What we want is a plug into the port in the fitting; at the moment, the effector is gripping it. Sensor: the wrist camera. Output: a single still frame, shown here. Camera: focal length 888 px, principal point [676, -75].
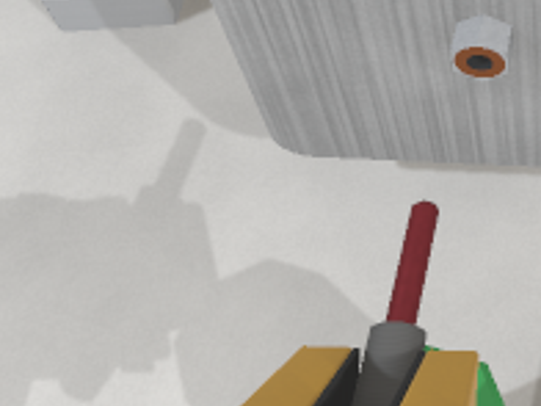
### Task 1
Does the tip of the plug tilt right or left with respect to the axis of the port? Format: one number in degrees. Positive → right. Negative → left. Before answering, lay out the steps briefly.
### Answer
Tip at [426, 205]
20 mm back along its center line: [395, 348]
If it were straight, that would be at [395, 348]
The difference has a component of 0.0 px left
At about 7.9 px/mm, that's 0.0 / 7.9 = 0.0 mm
Its back end leans asin(0.0 / 20) = 0° that way
So: 0
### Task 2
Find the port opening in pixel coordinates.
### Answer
[479, 62]
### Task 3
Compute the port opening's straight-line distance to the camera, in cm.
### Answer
15.6 cm
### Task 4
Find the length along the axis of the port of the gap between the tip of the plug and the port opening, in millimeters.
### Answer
27.2 mm
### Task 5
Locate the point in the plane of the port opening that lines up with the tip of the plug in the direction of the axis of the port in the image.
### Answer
[458, 54]
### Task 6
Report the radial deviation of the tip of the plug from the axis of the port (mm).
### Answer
3.9 mm
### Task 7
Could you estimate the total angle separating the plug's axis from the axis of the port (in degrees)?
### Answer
0°
